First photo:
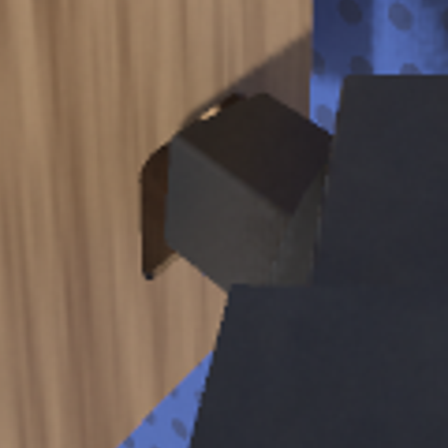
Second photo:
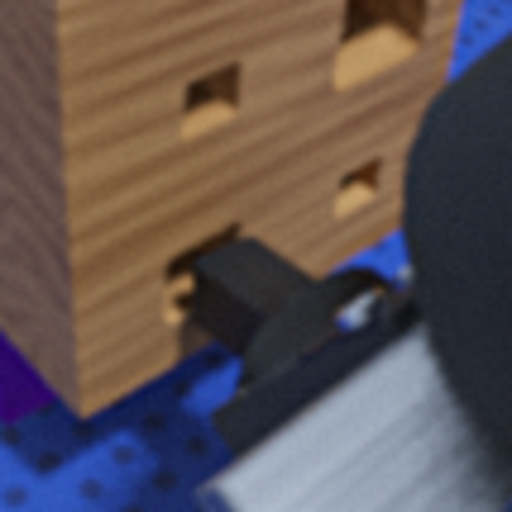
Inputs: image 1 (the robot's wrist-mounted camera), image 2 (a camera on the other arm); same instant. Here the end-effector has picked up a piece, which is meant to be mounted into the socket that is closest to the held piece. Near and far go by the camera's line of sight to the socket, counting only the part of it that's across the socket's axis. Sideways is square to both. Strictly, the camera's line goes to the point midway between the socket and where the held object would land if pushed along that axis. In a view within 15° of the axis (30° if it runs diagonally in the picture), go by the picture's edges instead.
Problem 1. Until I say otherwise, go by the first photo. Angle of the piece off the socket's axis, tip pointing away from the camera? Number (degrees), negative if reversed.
6

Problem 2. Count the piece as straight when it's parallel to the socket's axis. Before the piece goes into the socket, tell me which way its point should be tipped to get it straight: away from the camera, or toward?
Toward

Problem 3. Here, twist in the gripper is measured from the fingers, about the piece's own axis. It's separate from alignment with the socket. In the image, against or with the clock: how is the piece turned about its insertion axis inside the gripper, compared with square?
with the clock

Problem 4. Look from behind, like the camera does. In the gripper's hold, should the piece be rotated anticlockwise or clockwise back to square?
It should be rotated anticlockwise by 7 degrees.

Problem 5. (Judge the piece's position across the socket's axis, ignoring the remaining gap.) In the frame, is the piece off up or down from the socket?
up

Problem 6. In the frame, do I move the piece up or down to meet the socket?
down

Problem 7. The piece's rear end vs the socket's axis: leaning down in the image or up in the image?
Down

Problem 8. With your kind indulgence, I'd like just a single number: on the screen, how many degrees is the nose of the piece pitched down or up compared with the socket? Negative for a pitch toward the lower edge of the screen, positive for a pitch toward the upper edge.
+5°

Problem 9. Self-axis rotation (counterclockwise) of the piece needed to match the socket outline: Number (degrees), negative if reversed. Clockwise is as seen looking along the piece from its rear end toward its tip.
7

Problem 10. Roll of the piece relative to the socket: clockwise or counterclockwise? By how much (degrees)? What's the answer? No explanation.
Clockwise, 7°
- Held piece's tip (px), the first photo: [214, 163]
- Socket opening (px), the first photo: [196, 182]
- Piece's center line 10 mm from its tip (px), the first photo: [278, 208]
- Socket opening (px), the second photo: [203, 273]
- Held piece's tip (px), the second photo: [220, 277]
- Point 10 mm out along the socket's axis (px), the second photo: [243, 310]
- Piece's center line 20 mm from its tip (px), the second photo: [307, 340]
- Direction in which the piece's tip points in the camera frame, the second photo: [-0.65, -0.46, 0.61]
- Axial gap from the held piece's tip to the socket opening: 2 mm
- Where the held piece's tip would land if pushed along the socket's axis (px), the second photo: [214, 272]
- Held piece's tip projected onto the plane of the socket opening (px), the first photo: [204, 157]

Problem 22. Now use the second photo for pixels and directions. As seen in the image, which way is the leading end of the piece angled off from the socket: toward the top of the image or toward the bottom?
bottom

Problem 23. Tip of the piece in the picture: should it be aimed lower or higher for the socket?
higher
